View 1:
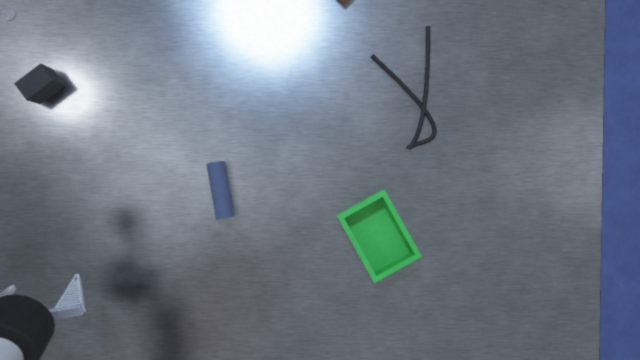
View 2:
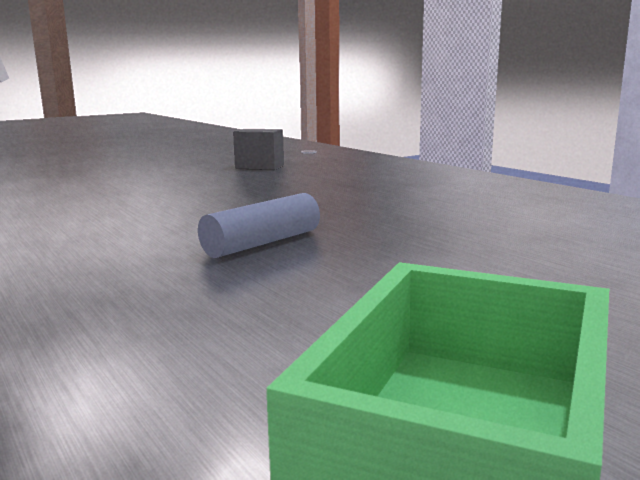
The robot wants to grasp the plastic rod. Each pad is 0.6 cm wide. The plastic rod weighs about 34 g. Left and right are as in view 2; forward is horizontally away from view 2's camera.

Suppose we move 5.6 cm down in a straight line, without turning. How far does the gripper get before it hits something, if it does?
All the way
